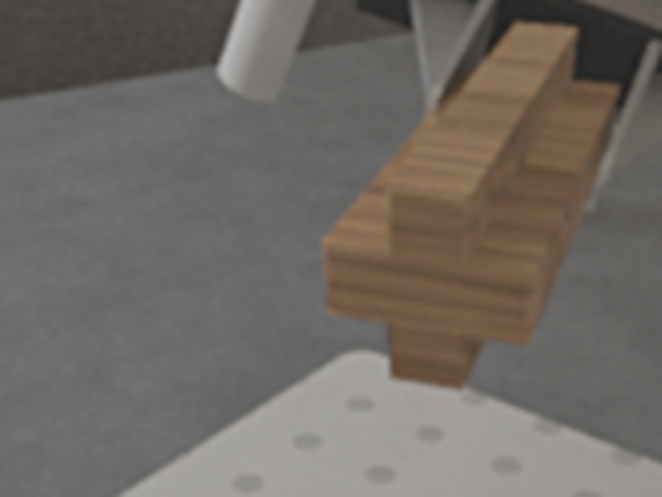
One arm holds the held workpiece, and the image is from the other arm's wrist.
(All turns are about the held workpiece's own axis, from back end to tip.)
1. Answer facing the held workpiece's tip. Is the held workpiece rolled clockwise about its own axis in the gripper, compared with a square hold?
No

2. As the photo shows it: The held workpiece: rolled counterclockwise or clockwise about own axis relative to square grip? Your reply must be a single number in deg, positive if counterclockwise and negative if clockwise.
14
